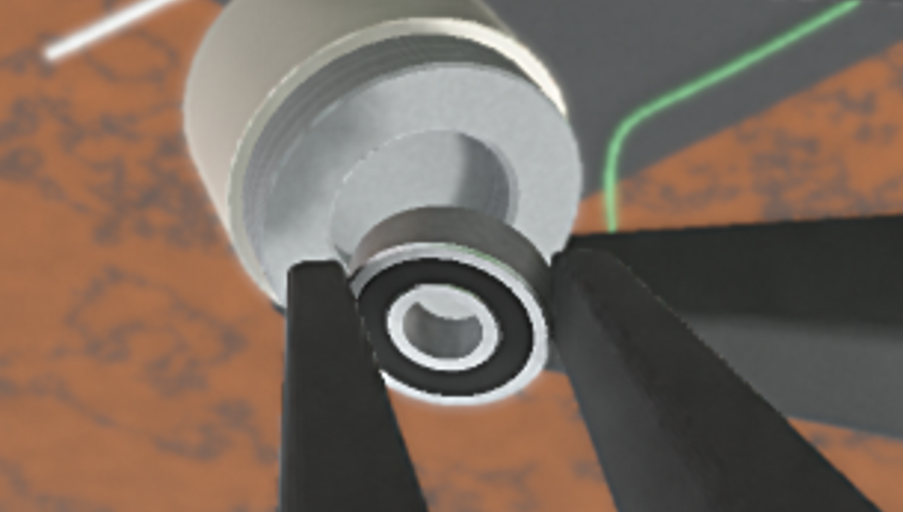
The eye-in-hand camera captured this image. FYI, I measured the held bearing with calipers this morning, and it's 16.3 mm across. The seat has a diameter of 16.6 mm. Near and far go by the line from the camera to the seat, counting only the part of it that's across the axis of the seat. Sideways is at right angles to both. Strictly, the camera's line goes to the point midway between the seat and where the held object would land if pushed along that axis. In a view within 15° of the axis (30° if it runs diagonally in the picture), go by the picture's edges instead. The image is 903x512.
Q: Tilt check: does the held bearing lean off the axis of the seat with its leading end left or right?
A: right
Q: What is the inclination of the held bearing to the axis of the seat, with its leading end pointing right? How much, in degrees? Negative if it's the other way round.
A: +26
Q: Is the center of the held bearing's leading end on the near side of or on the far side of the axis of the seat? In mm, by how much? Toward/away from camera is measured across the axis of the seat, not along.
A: near side, 4.5 mm
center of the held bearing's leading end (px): [450, 288]
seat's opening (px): [423, 215]
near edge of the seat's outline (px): [381, 151]
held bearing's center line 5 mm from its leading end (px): [442, 328]
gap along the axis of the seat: 15.5 mm
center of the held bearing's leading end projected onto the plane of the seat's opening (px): [386, 190]
